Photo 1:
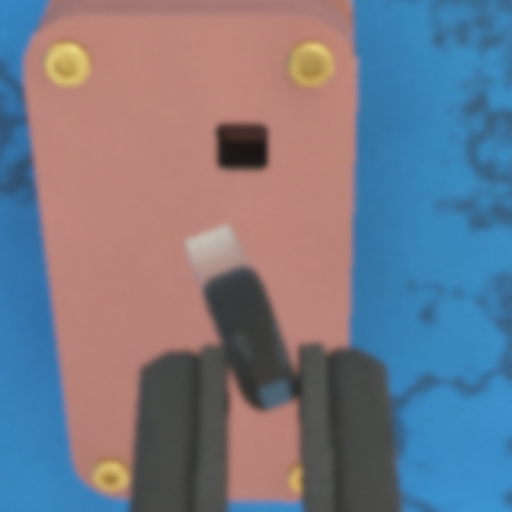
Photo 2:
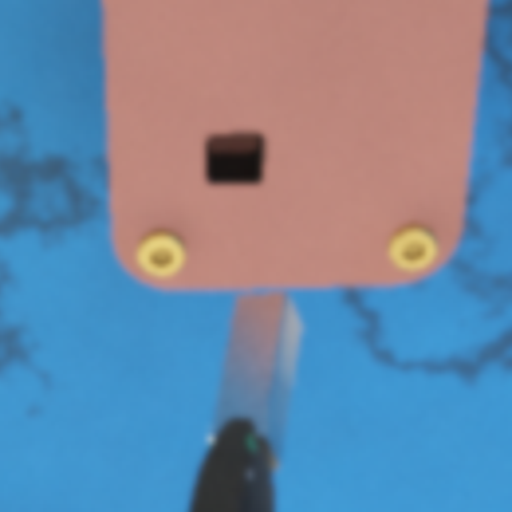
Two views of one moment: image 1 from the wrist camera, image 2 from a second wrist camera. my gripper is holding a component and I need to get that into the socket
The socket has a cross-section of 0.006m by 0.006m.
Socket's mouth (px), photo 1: (242, 147)
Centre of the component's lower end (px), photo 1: (214, 255)
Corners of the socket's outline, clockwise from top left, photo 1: (216, 124), (266, 125), (266, 168), (218, 168)
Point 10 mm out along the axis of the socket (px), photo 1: (237, 188)
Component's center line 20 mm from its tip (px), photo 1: (242, 317)
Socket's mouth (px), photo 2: (235, 159)
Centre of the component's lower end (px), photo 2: (268, 310)
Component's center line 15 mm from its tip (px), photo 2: (247, 437)
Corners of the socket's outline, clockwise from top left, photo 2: (207, 135), (263, 134), (262, 183), (207, 184)
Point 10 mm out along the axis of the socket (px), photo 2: (241, 205)
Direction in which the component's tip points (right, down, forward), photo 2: [0.15, -0.78, 0.61]
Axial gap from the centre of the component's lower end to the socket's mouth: 26.9 mm
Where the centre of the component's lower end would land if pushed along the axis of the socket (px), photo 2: (248, 173)
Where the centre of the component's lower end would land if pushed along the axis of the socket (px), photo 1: (229, 134)
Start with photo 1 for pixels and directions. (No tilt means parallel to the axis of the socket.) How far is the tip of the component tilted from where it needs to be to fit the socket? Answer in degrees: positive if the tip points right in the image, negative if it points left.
-9°
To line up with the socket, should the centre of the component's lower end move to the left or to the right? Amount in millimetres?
Right, 1.7 mm
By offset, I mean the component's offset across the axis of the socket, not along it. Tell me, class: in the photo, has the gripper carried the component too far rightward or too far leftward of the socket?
It has carried it too far leftward.
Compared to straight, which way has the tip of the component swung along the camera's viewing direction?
Away from the camera
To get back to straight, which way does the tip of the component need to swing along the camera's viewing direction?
Toward the camera
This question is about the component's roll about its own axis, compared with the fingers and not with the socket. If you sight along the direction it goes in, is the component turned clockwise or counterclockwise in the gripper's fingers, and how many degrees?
Counterclockwise, 18 degrees
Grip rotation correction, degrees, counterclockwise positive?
-18°
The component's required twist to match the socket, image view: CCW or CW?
CW
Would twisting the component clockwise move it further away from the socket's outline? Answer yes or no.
No
